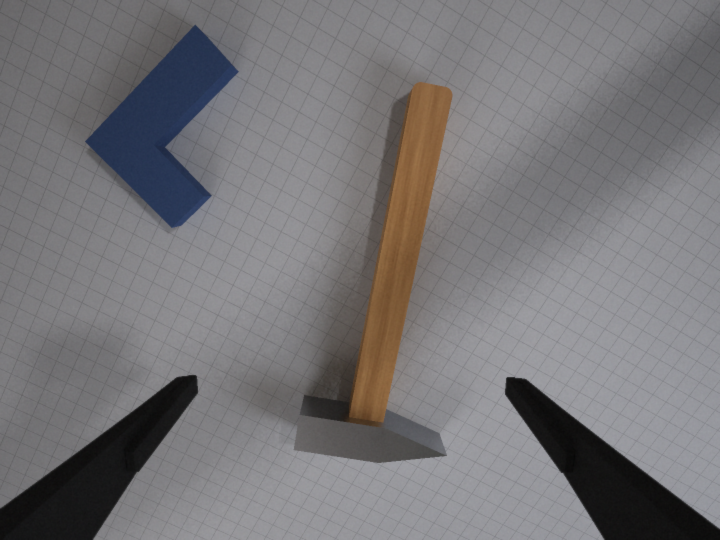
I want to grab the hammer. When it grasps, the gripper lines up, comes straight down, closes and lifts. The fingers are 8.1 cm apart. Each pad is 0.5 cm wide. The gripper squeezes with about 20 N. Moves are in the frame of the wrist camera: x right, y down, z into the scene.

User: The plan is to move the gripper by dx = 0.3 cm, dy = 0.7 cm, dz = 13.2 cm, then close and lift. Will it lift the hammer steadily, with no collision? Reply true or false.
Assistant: true

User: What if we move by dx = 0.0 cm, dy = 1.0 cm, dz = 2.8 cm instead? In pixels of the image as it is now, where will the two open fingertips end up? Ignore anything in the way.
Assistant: (231, 389) and (475, 390)

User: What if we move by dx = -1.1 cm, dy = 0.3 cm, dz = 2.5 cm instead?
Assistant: (193, 371) and (444, 373)

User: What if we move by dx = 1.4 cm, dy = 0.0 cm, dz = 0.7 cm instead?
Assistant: (257, 376) and (544, 378)

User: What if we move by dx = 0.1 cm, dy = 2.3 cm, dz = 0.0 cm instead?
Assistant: (201, 469) and (508, 470)

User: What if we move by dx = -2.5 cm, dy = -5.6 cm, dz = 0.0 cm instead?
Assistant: (101, 171) and (409, 175)

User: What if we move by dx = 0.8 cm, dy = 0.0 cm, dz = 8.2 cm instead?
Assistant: (283, 335) and (459, 336)

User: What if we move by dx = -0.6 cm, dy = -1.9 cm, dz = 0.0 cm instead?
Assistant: (175, 313) and (482, 315)

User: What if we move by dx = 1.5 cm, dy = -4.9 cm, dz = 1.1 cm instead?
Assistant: (264, 203) and (541, 206)
